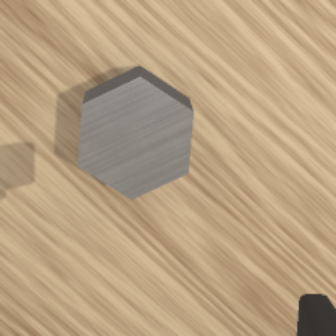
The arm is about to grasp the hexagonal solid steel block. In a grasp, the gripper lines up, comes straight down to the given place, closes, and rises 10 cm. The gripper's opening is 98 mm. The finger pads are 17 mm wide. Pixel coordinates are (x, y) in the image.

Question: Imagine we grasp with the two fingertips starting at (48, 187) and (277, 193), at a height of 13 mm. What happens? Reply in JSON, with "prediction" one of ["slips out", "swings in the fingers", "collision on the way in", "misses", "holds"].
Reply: {"prediction": "slips out"}
